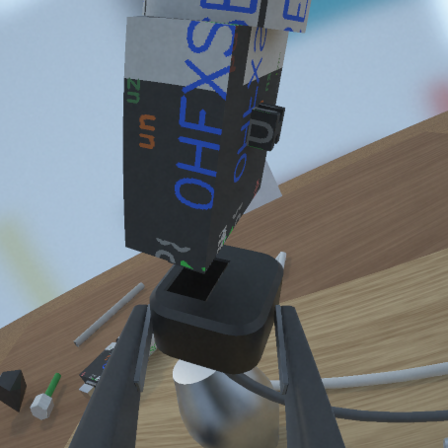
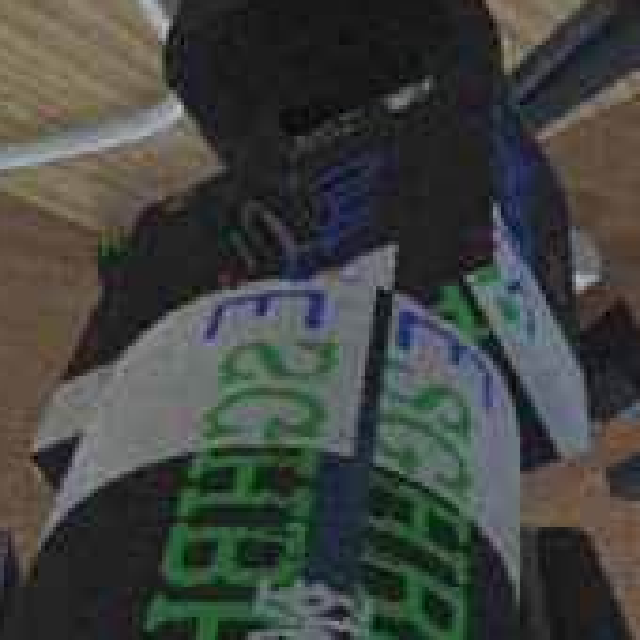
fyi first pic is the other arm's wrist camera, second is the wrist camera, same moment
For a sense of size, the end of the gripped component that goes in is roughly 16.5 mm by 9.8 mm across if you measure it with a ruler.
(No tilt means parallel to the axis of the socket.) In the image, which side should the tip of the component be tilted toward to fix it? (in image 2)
Left

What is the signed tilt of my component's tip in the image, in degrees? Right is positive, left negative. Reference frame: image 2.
2°

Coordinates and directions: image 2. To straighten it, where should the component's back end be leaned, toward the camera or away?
It should be leaned away from the camera.

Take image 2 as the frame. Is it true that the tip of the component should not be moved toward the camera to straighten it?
No
